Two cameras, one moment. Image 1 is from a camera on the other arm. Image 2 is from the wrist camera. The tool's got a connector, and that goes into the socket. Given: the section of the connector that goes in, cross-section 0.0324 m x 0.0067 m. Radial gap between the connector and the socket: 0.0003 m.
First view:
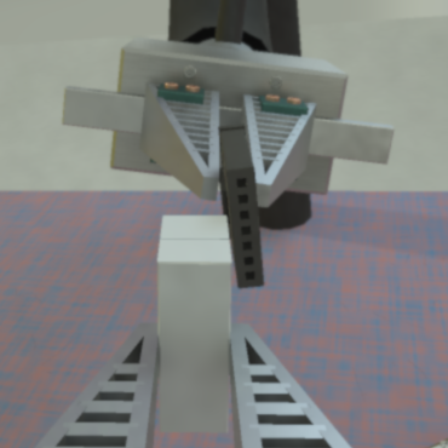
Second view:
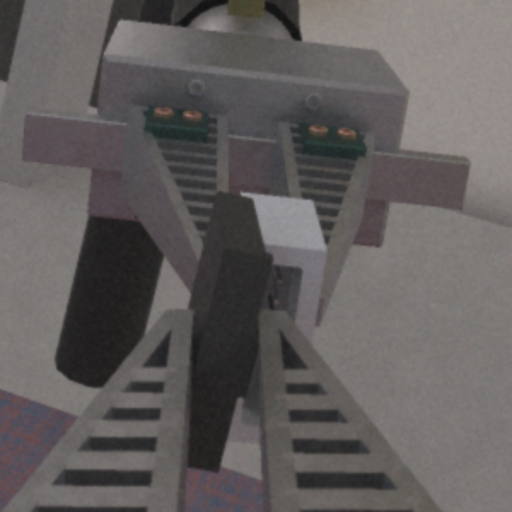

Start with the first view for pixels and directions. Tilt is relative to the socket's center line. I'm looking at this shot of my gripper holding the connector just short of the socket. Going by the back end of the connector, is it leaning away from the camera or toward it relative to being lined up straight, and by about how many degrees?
Toward the camera, 4.1°
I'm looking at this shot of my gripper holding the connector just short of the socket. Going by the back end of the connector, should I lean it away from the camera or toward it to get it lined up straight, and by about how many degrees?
Away from the camera, 4.1°
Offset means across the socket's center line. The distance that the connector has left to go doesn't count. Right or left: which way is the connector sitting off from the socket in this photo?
right
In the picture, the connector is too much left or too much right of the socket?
Too much right
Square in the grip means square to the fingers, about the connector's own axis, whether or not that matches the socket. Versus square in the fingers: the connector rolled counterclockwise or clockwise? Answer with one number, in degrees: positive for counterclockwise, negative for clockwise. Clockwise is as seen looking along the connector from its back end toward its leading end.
-12.9
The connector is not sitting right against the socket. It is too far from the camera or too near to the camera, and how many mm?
Too near to the camera, by 13.3 mm.
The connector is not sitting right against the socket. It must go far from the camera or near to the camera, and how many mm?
Far from the camera, by 13.3 mm.
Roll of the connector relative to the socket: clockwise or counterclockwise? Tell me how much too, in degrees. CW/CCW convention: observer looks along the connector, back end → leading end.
clockwise, 6.4 degrees
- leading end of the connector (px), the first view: (246, 230)
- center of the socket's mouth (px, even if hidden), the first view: (194, 293)
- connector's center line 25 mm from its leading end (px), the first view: (237, 187)
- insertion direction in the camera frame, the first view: [-0.02, 0.29, -0.96]
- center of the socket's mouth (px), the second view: (271, 347)
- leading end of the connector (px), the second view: (213, 281)
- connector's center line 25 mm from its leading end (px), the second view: (220, 349)
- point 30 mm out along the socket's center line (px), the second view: (283, 453)
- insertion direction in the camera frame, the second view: [-0.02, -0.23, 0.97]
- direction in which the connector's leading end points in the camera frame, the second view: [-0.05, -0.16, 0.99]
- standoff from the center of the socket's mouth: 4.7 mm
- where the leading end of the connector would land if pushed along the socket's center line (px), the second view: (213, 268)
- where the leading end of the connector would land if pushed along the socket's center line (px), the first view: (247, 238)
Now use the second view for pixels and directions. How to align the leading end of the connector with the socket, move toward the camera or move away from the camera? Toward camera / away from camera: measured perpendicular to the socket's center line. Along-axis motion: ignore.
away
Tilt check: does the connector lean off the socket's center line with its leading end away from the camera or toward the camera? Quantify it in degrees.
away, 3.7 degrees
